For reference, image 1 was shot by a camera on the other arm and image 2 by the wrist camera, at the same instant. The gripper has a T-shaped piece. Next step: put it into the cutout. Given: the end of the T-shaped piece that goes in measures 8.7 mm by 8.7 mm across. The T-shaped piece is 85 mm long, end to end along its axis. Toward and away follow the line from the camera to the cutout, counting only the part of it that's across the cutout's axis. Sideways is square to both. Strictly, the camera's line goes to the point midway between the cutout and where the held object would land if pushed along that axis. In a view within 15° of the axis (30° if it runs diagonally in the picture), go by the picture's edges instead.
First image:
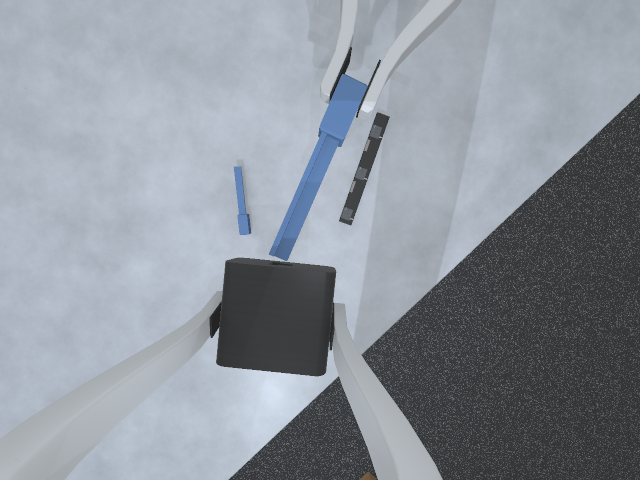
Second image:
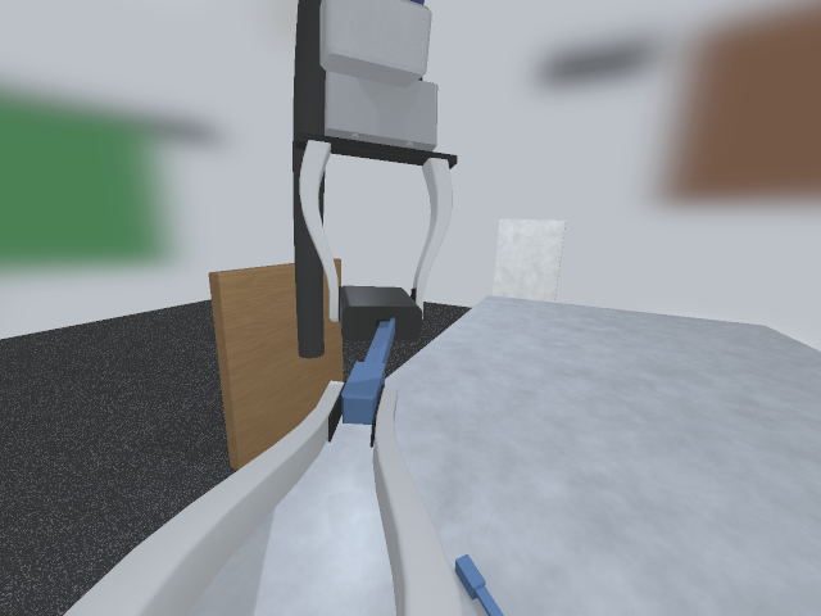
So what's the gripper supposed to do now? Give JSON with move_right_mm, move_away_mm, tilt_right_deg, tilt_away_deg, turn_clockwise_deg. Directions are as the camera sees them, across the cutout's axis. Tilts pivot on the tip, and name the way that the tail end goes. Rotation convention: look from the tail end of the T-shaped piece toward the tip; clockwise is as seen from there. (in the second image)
{"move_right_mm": -1.6, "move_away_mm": 0.0, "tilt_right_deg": 16, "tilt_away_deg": 9, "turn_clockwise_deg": 4}

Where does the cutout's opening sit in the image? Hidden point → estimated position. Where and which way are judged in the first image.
(281, 264)

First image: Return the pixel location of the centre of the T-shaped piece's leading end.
(278, 257)

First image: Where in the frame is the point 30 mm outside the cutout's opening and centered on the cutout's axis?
(287, 199)

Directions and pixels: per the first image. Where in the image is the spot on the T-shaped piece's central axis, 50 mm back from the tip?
(322, 156)

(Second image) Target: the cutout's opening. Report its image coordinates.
(384, 323)

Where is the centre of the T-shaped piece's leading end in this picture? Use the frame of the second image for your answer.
(387, 324)

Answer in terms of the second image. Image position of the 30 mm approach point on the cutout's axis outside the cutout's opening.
(395, 345)

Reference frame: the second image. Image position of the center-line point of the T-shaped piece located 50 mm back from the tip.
(374, 364)

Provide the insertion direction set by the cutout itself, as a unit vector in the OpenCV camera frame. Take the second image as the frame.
[-0.25, -0.32, 0.91]

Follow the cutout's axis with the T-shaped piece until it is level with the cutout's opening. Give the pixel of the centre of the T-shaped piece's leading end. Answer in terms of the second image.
(386, 322)

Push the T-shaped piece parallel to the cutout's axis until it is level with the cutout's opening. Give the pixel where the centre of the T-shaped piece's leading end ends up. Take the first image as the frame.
(277, 264)

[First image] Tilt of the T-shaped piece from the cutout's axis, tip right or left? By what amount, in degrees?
left, 18°

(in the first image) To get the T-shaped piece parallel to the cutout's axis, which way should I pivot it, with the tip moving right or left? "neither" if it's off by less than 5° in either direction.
right
